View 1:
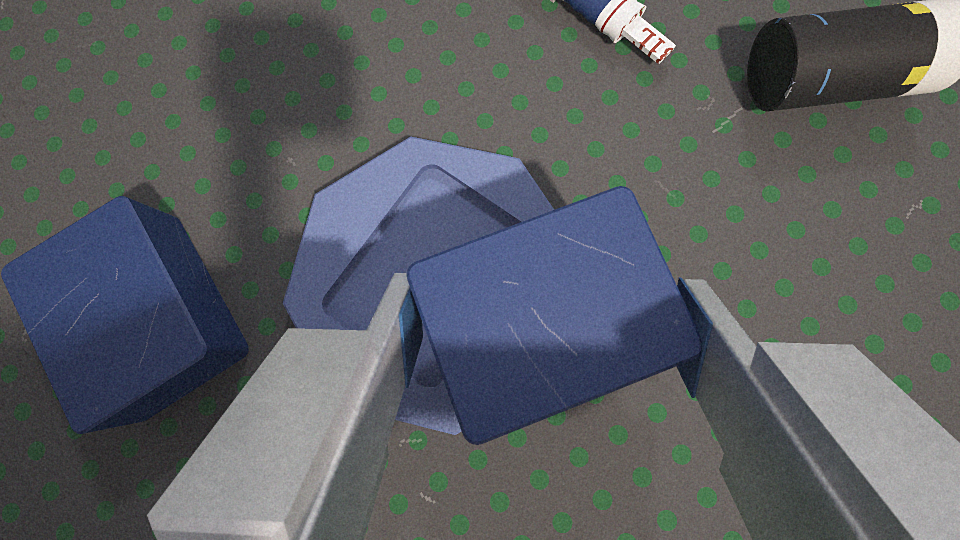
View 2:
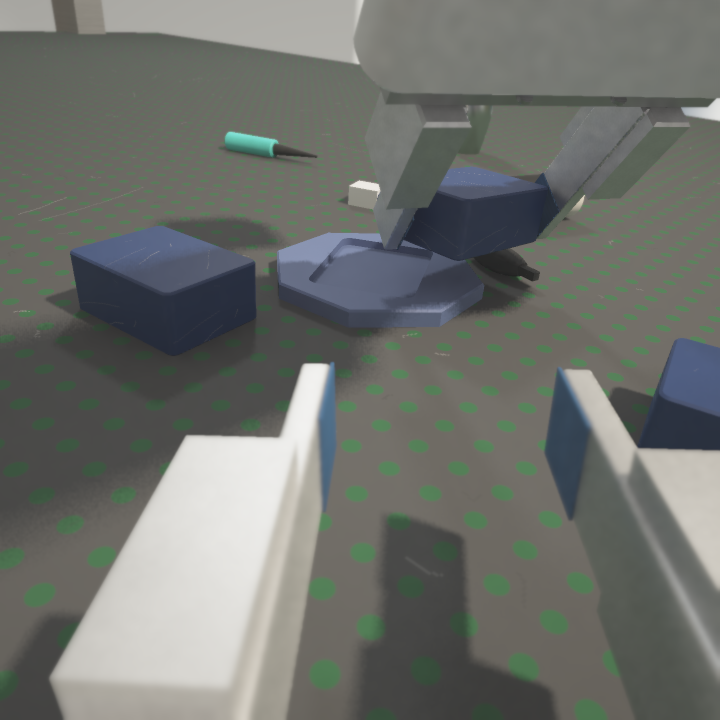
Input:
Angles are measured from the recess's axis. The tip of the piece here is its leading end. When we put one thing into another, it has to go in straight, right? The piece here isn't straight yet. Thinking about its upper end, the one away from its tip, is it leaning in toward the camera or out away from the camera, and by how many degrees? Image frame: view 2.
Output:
Out away from the camera, 2 degrees.
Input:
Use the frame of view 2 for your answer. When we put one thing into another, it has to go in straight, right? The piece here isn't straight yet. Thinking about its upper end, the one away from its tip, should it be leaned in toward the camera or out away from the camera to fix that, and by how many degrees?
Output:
In toward the camera, 2 degrees.
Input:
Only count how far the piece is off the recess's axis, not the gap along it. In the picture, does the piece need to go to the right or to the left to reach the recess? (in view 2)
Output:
It needs to go to the left.
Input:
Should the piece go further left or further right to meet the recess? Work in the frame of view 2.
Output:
left
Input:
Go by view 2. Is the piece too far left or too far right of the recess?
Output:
right
